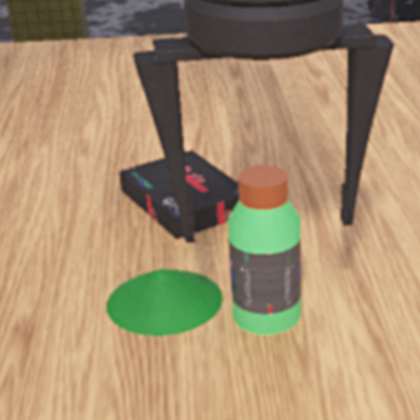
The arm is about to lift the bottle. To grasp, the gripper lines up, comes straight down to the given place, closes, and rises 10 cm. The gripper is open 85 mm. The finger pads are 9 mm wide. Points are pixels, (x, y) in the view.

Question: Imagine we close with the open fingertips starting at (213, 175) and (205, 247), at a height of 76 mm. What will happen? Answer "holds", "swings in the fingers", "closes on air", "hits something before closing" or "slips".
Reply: closes on air
